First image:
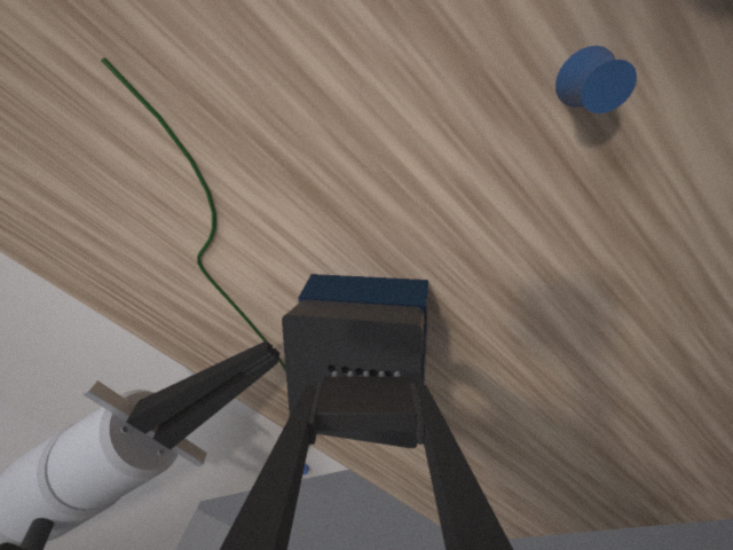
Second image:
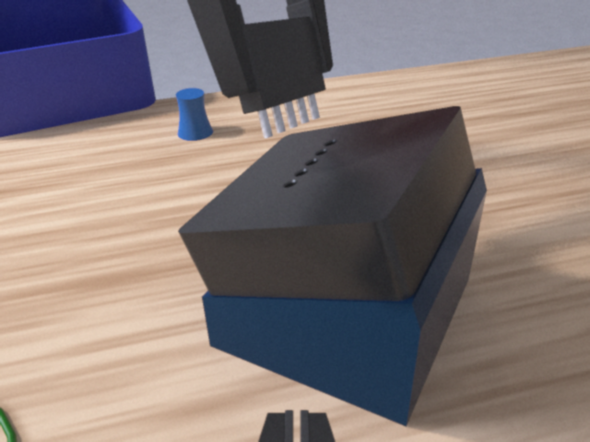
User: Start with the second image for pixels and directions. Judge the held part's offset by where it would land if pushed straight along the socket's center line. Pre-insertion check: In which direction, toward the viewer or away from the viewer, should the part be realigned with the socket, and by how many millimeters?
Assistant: Toward the viewer, 9.5 mm

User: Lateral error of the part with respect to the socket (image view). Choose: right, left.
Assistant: Left

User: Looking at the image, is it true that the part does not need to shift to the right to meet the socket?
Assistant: No

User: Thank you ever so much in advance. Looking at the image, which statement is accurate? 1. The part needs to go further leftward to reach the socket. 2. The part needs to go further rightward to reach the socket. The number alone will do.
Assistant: 2

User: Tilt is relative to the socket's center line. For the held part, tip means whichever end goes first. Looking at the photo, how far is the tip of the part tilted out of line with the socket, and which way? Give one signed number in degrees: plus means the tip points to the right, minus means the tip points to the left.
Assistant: -7°

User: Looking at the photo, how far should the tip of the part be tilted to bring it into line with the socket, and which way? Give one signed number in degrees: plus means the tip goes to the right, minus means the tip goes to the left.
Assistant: 7°

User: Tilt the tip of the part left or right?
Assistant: Right

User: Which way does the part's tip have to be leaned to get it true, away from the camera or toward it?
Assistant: Away

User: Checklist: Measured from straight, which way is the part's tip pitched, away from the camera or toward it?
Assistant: The tip is pitched 10° toward the camera.

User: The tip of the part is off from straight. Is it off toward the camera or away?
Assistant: toward
